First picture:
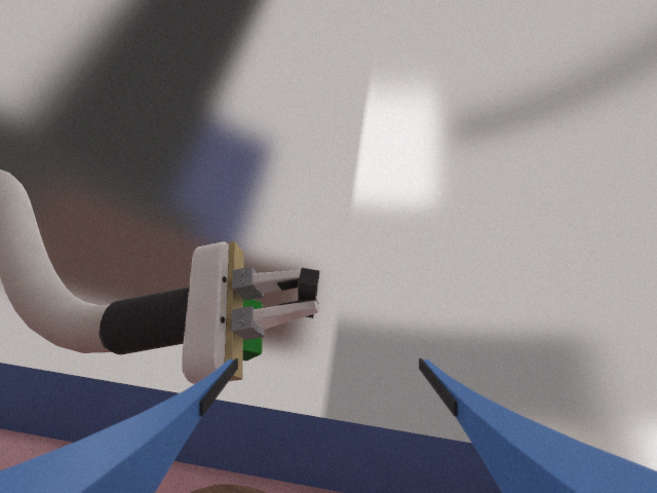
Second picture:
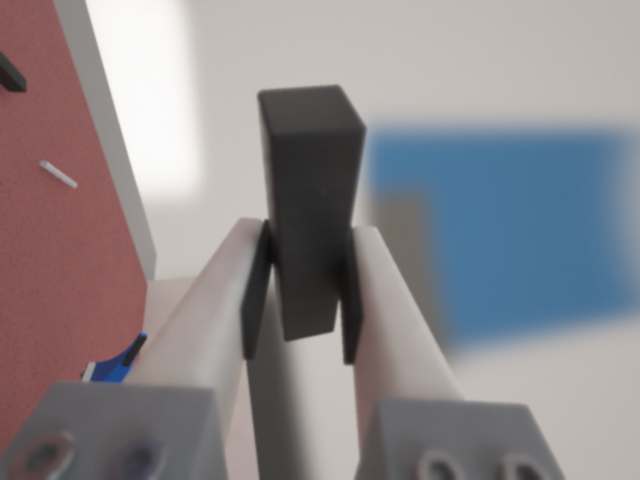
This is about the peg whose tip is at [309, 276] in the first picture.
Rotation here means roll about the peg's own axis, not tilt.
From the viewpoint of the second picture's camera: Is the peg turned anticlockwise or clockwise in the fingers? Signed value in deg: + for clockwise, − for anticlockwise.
-15.5

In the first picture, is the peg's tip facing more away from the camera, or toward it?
toward
